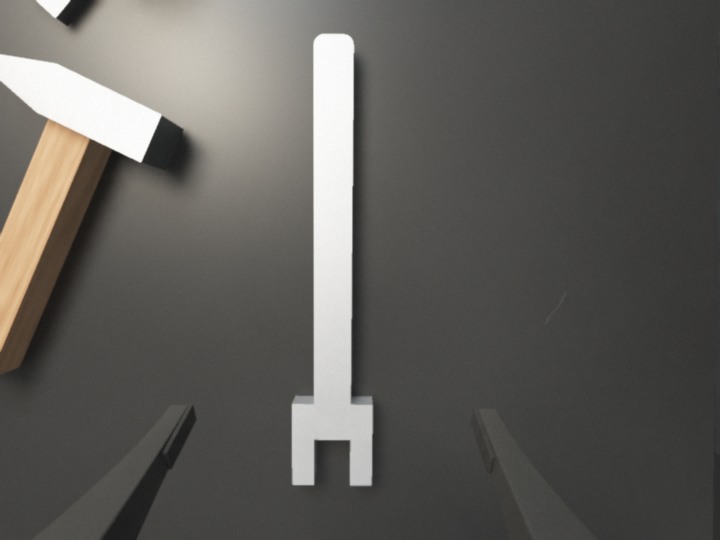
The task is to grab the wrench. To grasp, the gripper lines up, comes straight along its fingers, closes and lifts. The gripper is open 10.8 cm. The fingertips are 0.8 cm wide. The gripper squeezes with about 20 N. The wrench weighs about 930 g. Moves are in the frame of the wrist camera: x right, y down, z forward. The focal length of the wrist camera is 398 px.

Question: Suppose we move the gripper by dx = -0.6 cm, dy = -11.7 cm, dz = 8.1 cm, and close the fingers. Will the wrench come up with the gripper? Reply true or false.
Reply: false
